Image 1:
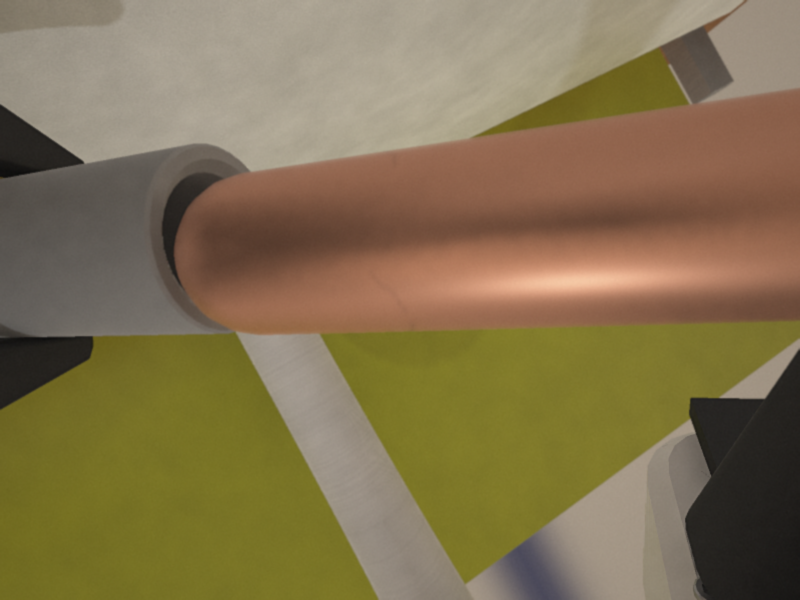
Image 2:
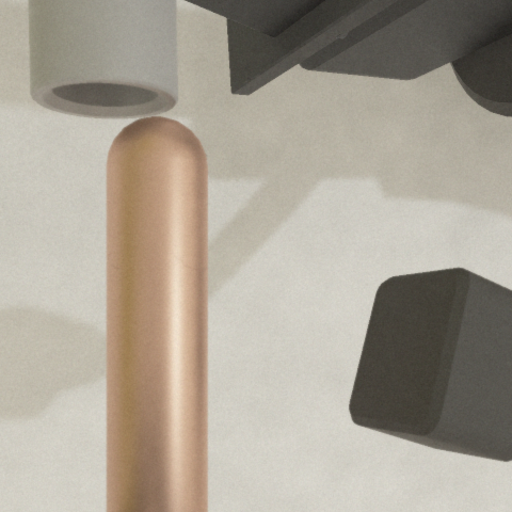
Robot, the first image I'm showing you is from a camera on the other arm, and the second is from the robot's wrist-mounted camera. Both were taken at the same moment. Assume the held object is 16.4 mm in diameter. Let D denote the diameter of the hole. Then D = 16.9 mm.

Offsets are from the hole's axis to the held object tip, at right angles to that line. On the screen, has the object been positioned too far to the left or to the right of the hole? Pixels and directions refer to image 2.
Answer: It has been positioned too far to the right.
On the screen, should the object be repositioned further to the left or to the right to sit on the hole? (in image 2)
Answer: It should be repositioned further to the left.
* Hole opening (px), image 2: (105, 101)
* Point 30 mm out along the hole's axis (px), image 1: (461, 217)
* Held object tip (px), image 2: (157, 118)
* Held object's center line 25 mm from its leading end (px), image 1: (422, 241)
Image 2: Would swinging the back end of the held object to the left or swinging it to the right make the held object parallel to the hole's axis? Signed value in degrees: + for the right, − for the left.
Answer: 1
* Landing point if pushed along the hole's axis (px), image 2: (157, 101)
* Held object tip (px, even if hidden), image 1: (200, 260)
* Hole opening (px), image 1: (226, 240)
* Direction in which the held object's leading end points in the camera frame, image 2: [0.00, -1.00, 0.00]
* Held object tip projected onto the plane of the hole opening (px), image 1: (179, 262)
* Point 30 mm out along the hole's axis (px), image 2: (109, 285)
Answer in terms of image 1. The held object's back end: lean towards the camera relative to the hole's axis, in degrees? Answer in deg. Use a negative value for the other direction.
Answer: -1
